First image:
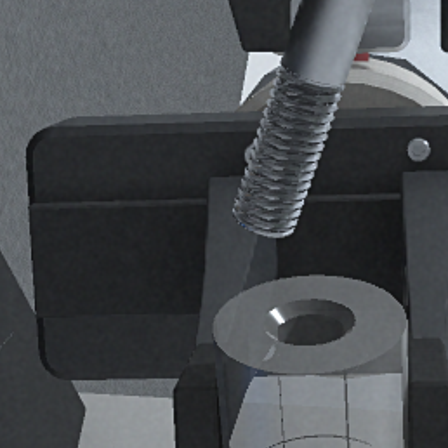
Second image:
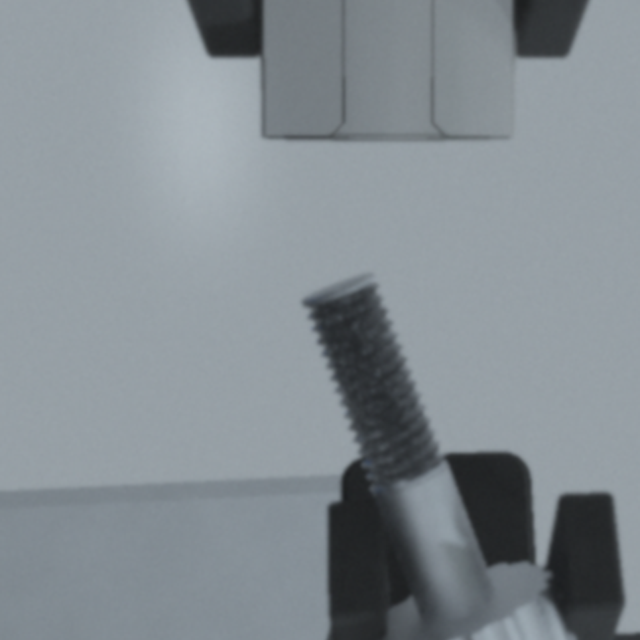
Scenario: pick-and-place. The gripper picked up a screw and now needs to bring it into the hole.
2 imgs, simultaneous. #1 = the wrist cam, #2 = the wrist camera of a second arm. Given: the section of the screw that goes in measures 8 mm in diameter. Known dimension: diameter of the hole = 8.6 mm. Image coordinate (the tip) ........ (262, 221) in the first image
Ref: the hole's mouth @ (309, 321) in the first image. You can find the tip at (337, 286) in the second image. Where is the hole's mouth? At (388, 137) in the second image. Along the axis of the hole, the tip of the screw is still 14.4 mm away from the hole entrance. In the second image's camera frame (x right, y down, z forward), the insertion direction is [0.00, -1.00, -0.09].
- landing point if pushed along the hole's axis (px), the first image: (269, 326)
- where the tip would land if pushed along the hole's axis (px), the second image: (336, 137)
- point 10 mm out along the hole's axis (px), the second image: (388, 241)
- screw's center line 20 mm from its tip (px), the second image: (409, 477)
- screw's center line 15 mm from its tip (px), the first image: (300, 109)
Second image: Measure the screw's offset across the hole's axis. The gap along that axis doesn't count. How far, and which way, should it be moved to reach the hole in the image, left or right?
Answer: 4.9 mm right
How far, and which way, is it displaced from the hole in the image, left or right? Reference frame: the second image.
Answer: 4.9 mm left
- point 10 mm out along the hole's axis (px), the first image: (305, 250)
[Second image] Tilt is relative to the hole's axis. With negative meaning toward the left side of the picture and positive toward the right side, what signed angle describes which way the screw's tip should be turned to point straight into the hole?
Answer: +20°
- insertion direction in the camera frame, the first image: [0.04, 0.91, 0.42]
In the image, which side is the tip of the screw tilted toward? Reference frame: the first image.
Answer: Left
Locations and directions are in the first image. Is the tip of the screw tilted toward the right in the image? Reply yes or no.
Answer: no
